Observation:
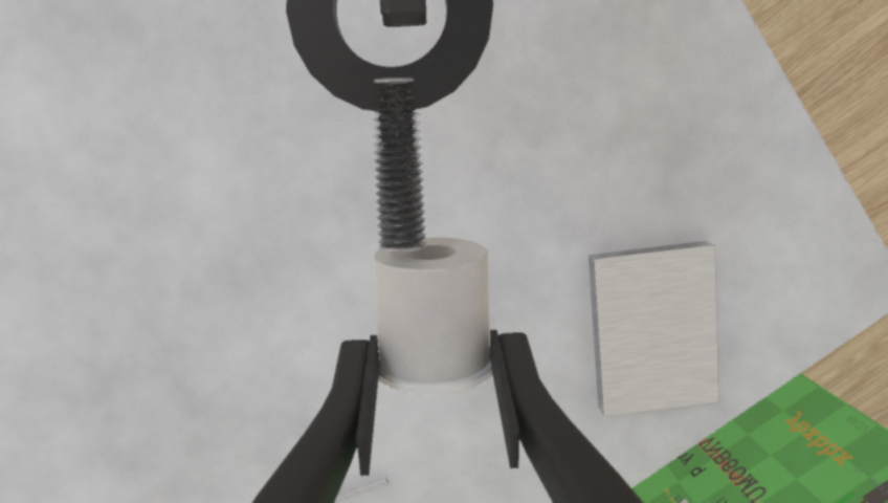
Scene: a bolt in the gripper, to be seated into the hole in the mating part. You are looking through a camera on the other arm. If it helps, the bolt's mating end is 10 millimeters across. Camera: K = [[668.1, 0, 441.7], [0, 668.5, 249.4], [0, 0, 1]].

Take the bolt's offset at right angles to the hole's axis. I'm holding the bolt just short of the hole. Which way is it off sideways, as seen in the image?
Left.

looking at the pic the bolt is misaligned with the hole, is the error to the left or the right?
to the left

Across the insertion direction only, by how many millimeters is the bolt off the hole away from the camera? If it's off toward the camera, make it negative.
-5 mm

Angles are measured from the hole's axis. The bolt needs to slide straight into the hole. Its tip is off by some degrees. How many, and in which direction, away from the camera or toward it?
4 degrees, toward the camera.
